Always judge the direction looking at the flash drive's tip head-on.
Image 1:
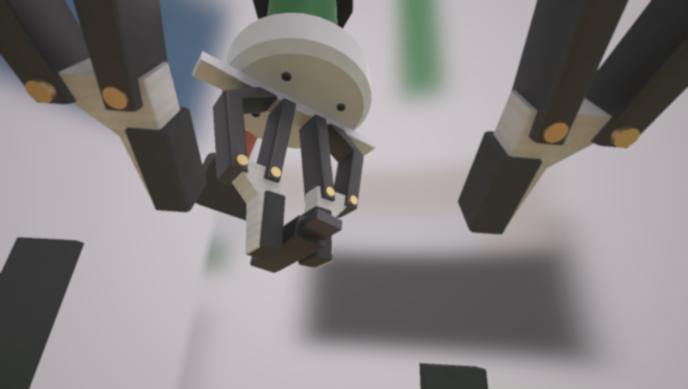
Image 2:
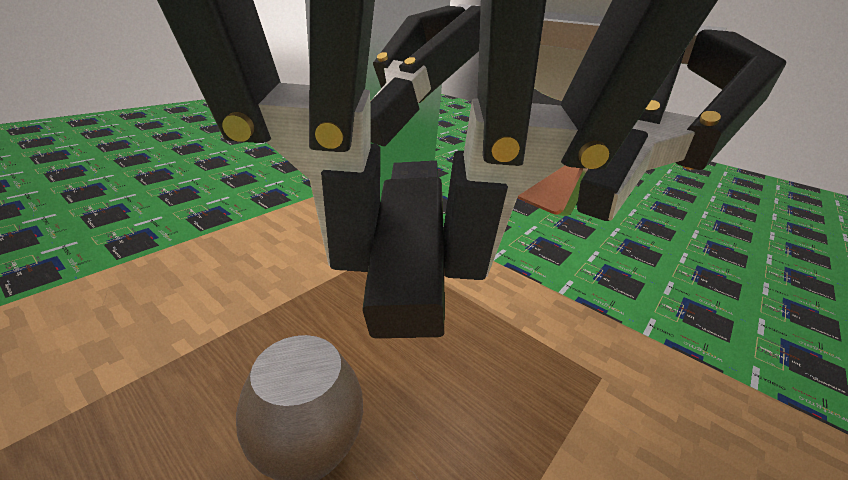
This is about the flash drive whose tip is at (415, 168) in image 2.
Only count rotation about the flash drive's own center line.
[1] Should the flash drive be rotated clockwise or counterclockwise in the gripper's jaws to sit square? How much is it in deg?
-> counterclockwise, 9°
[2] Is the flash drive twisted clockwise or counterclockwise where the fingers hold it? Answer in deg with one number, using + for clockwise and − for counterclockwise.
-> 9
